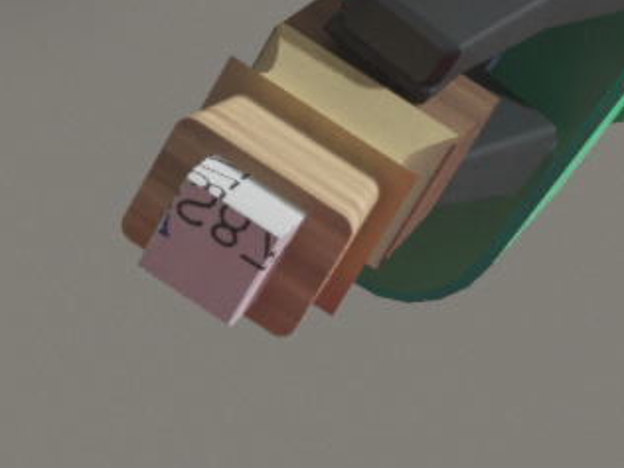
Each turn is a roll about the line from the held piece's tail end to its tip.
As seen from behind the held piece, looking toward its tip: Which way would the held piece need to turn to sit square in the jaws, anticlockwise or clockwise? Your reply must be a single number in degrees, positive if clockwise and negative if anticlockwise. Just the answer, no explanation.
-5
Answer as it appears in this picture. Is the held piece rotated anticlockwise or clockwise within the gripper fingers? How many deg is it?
Anticlockwise, 5°
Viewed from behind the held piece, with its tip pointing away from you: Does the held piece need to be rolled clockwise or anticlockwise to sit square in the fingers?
Anticlockwise
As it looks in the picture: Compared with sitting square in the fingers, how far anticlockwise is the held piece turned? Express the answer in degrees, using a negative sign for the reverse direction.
5
